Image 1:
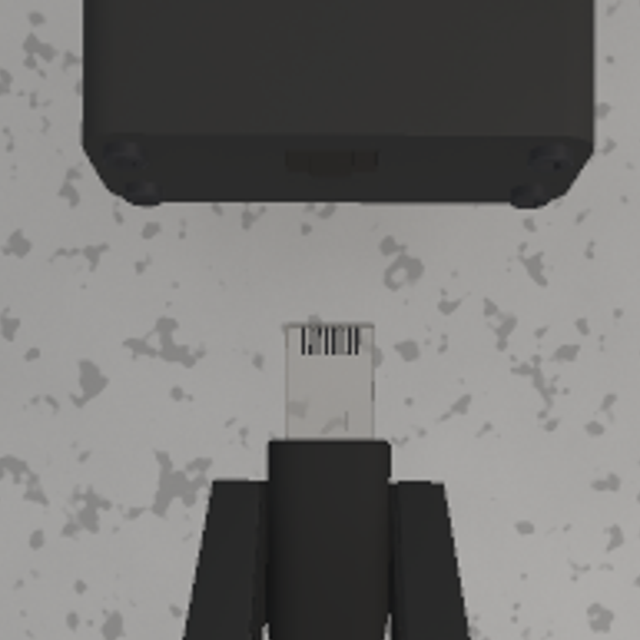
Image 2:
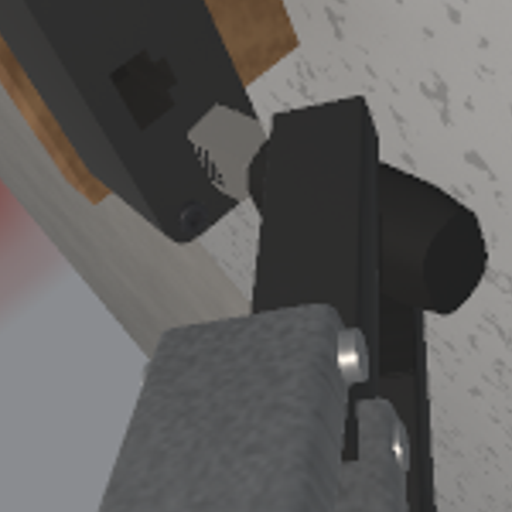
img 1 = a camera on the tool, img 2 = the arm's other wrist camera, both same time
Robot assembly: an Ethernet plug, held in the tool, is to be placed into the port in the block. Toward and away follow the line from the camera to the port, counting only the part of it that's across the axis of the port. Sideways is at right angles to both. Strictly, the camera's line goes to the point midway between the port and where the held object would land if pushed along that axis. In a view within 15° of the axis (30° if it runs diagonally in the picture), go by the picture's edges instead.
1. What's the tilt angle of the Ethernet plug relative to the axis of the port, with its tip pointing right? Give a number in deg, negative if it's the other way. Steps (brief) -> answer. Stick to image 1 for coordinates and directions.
Tip at (330, 325)
30 mm back along its center line: (327, 550)
If it were straight, that would be at (328, 551)
The difference has a component of 0.8 px left
At about 7.44 px/mm, that's 0.8 / 7.44 = 0.1 mm
Its rear end leans asin(0.1 / 30) = 0° that way
So: 0
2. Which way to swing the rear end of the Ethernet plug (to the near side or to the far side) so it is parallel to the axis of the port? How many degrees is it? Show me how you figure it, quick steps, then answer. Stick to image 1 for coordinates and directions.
If it were straight, the Ethernet plug would be seen about 77° from end-on
It's seen about 84° from end-on
Its rear end leans 84 - 77 = 7° to the far side, so its tip points to the near side
So: Near side, 7 degrees
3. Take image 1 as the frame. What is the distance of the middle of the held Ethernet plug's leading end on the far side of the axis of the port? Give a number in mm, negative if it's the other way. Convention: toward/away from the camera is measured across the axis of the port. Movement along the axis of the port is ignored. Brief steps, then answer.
Image 1: tip at (330, 325), port at (331, 161)
Image 2: tip at (215, 146), port at (143, 90)
Let g be the gap along the axis, d the offset away from image 1's camera, and s the offset to the right in image 1
s ≈ 0.1 mm
In image 1 it looks 20.4 mm out along the axis: 0.94 g + 0.35 d = 20.4
In image 2 it looks 0.7 mm across the axis (down is positive): -0.93 d - 0.38 s = 0.7
Solving: g = 22.0 mm, d = -0.8 mm
So: -0.8
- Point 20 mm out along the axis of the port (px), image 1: (330, 311)
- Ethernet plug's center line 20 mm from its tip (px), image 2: (309, 192)
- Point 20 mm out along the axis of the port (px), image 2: (212, 137)
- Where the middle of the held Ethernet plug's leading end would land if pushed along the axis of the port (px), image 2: (139, 93)
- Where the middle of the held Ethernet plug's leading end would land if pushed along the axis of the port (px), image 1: (332, 159)
